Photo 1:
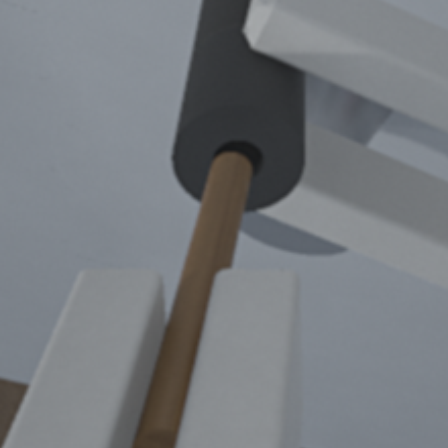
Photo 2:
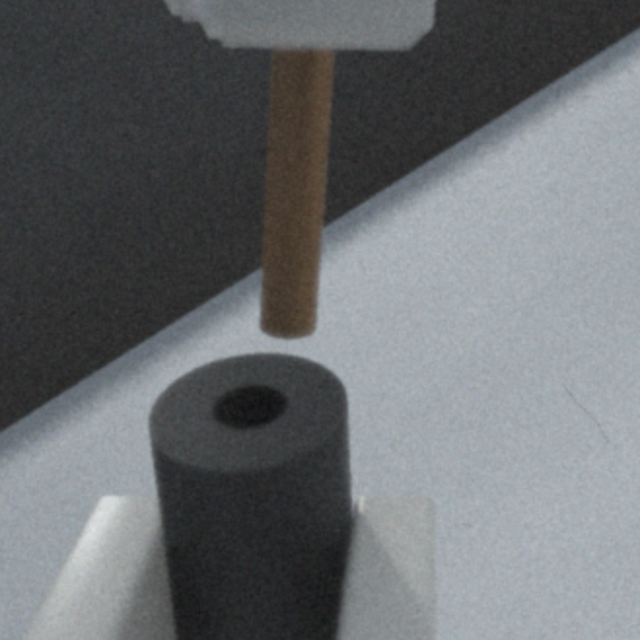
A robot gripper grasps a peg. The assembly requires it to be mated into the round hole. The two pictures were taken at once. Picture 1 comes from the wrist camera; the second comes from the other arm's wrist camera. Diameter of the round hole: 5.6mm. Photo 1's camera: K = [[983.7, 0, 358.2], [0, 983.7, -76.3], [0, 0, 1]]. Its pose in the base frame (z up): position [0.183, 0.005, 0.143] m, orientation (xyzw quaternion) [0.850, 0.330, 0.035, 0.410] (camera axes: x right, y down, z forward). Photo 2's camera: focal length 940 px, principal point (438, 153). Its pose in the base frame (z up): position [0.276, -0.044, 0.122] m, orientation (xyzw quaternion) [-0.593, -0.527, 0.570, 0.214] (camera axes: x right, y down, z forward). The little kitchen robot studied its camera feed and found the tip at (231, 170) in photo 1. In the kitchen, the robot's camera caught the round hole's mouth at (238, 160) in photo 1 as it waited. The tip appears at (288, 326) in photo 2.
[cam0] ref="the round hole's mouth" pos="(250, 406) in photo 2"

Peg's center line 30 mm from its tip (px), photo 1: (177, 389)
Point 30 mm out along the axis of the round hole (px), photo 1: (215, 393)
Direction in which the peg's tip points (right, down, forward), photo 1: [0.01, -0.30, 0.95]
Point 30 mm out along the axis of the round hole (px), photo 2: (216, 10)
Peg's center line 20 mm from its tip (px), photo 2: (302, 60)
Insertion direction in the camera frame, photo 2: [0.00, 0.94, 0.35]
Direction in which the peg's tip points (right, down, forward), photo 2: [-0.09, 0.97, 0.25]
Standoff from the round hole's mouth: 5.9 mm
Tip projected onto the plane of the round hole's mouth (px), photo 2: (292, 393)
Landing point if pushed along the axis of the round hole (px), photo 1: (235, 135)
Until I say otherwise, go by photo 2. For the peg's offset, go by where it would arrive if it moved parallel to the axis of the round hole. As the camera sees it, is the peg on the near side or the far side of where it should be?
the far side
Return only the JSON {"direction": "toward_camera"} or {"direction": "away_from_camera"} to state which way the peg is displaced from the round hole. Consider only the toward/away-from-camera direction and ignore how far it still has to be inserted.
{"direction": "away_from_camera"}
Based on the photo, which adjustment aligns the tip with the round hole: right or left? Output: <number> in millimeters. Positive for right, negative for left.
-3.2
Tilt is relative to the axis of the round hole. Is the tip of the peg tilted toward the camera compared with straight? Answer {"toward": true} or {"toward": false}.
{"toward": true}
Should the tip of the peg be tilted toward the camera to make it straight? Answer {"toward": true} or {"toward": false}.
{"toward": false}
